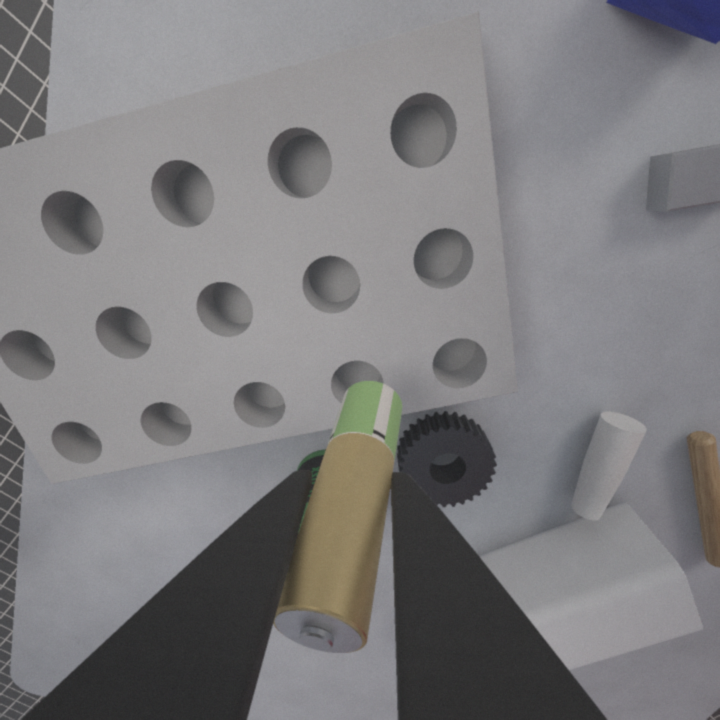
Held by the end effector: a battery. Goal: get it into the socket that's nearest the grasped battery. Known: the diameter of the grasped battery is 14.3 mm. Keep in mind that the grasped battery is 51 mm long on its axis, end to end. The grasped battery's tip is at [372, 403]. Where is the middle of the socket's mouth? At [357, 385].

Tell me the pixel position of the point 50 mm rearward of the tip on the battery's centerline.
[317, 633]
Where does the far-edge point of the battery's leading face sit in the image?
[373, 424]
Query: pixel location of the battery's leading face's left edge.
[343, 399]
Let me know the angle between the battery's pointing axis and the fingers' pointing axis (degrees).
19°
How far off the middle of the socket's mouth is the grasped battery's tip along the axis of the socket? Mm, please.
22.6 mm
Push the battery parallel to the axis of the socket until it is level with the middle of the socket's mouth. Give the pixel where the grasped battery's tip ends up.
[371, 366]
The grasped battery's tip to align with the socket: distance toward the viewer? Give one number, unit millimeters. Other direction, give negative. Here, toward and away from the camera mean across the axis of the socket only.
-5.8
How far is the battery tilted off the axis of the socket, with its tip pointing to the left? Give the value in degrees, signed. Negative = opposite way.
-10
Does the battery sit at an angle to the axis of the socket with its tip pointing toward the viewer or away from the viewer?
toward
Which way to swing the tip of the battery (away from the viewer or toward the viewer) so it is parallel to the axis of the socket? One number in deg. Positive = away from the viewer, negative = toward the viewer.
+14
